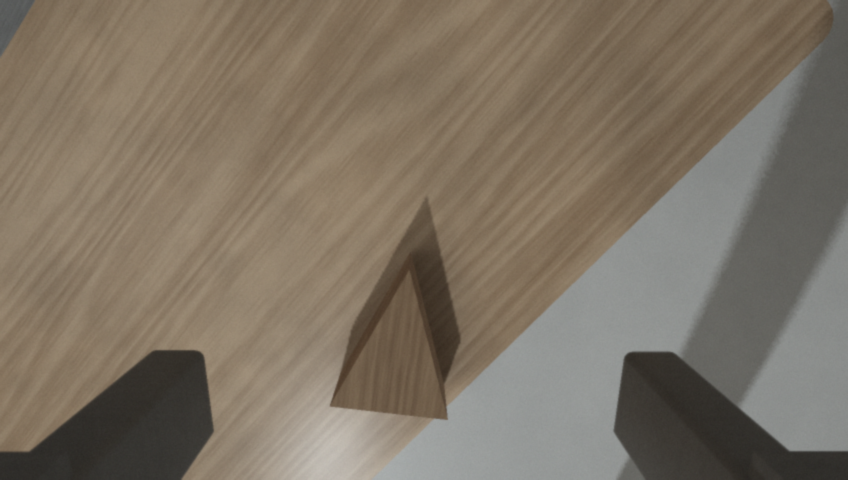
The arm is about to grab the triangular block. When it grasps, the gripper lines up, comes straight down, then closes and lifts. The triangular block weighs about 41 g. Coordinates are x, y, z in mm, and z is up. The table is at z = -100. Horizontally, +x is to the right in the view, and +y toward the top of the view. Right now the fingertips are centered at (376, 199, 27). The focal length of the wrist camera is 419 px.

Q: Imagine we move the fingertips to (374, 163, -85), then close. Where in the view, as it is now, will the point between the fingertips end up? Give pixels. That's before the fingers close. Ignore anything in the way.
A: (411, 323)

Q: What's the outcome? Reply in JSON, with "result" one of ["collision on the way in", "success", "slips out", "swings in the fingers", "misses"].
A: {"result": "success"}

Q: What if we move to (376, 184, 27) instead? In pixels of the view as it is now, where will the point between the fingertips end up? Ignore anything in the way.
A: (415, 446)

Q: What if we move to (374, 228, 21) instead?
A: (406, 265)

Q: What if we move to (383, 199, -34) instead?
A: (434, 294)

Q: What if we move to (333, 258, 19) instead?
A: (210, 126)

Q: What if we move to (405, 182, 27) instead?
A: (532, 454)

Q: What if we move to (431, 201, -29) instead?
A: (568, 292)

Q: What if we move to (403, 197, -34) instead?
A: (488, 298)
